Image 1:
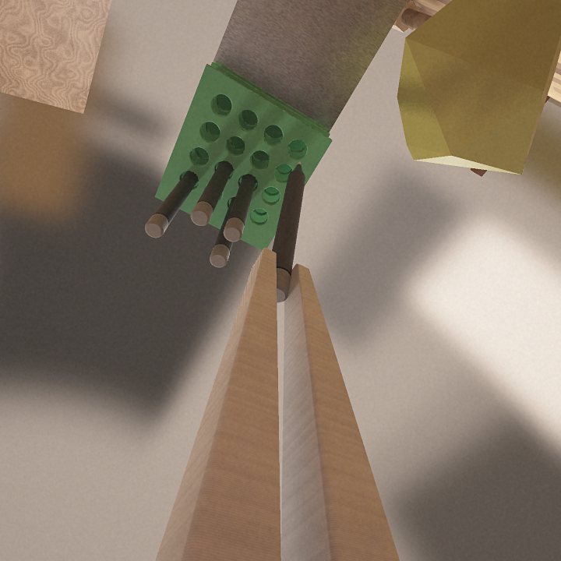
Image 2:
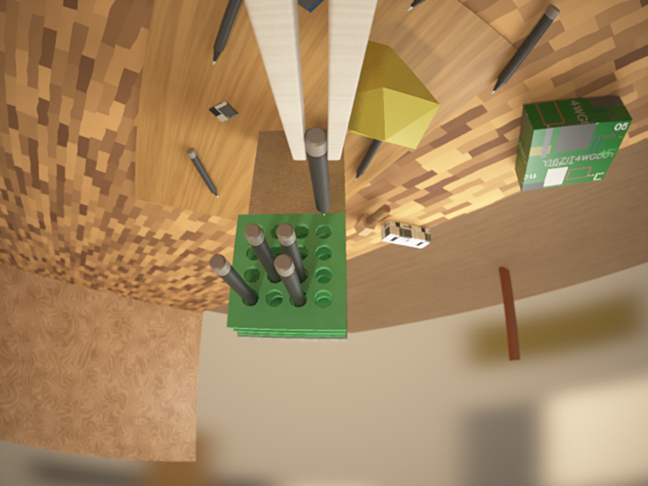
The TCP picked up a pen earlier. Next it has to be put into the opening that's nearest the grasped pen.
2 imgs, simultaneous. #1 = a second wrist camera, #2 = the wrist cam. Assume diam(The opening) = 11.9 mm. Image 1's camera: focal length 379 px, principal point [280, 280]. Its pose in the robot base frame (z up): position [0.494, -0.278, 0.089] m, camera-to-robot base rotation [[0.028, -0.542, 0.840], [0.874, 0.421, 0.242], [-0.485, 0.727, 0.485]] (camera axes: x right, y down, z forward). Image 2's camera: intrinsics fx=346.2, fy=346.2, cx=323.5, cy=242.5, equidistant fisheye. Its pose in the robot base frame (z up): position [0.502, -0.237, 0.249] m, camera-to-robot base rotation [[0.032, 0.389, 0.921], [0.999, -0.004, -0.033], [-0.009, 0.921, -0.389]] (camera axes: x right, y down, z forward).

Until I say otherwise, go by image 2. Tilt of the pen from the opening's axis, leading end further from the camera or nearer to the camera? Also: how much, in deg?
11° further
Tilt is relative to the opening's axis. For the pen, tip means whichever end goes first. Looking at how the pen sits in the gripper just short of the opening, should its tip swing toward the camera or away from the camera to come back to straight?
Its tip should swing 11° toward the camera.
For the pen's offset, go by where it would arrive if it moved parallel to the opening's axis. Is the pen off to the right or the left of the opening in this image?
The right
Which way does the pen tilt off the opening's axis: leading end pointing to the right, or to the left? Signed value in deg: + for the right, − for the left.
1
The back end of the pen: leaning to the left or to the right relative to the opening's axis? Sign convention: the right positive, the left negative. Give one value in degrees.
-1
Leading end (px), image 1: [299, 162]
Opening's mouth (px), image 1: [297, 149]
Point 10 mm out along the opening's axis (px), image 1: [297, 153]
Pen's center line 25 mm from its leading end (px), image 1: [295, 183]
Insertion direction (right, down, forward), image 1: [0.03, -0.54, 0.84]
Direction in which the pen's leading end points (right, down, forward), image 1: [0.12, -0.67, 0.73]
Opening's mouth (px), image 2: [323, 231]
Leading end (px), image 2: [324, 214]
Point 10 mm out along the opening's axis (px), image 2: [323, 225]
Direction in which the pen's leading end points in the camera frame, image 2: [0.03, 0.21, 0.98]
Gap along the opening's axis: 26.9 mm
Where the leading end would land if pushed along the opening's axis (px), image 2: [325, 230]
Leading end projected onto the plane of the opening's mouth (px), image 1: [299, 150]
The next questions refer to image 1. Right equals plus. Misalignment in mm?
1.1 mm
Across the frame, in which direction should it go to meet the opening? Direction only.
left
